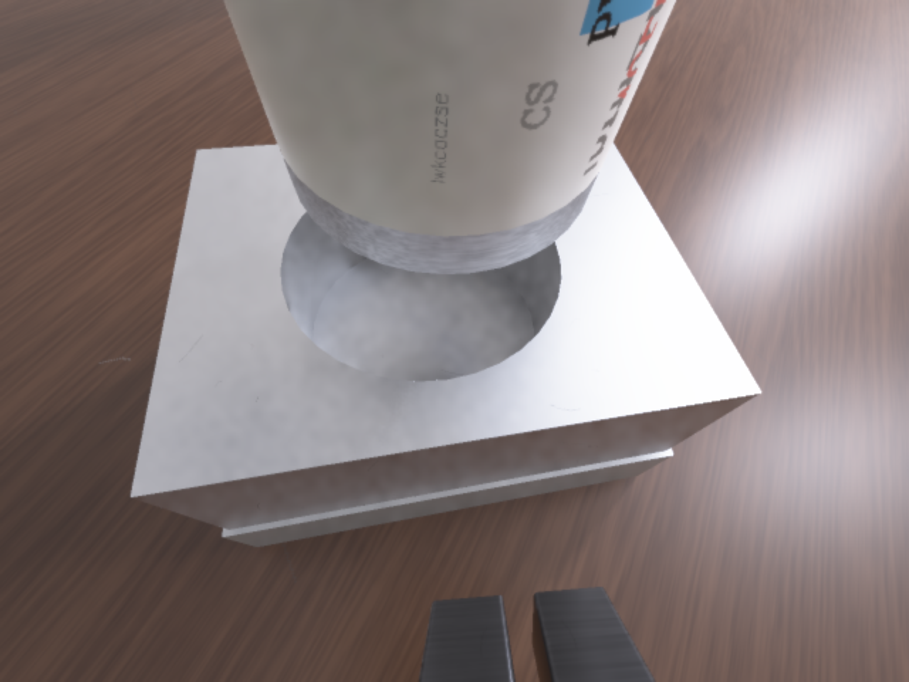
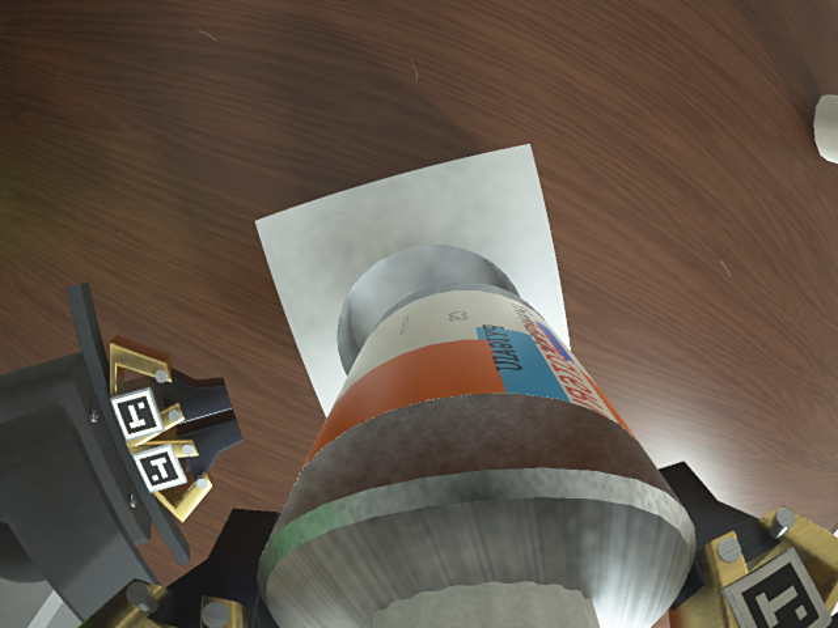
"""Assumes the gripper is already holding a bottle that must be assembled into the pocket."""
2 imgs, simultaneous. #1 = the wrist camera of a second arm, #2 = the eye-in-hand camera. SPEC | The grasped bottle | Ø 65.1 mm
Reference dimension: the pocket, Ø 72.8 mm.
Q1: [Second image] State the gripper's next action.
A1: Swing the bottle's back end 5° right, pivoting on its leading end. Shift the bottle 0.6 cm left and 0.5 cm towards the camera. Then push it straight in.
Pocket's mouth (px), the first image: (423, 256)
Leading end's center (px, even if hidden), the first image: (443, 158)
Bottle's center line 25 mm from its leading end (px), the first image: (447, 36)
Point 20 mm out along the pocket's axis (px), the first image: (422, 194)
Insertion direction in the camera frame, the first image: [-0.05, 0.51, 0.86]
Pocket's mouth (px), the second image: (434, 342)
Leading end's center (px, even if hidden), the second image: (460, 380)
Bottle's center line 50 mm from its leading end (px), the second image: (471, 488)
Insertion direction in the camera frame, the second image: [-0.03, -0.25, 0.97]
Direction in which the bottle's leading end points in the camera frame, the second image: [0.05, -0.26, 0.96]
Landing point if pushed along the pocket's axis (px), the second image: (452, 351)
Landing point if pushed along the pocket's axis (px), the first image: (441, 238)
